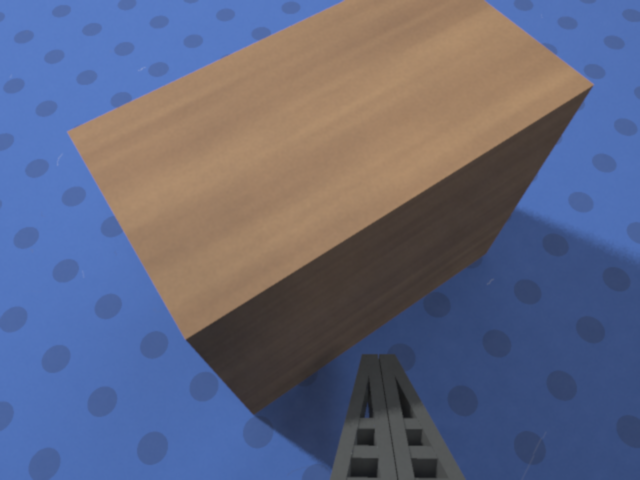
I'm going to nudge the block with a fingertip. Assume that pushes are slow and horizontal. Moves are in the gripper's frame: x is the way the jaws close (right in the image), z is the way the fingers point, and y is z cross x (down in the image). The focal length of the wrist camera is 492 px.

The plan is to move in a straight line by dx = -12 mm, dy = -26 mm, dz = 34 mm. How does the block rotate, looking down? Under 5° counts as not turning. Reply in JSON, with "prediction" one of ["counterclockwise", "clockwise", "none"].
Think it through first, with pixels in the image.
The push goes from [377, 366] to [319, 192].
In the image, it goes mostly up.
The center of mass is at [333, 209]. Projected to the push's height, it's at [333, 191].
The push's line passes left of the center of mass.
Pushing up, left of the center of mass, turns it clockwise.
Answer: {"prediction": "clockwise"}
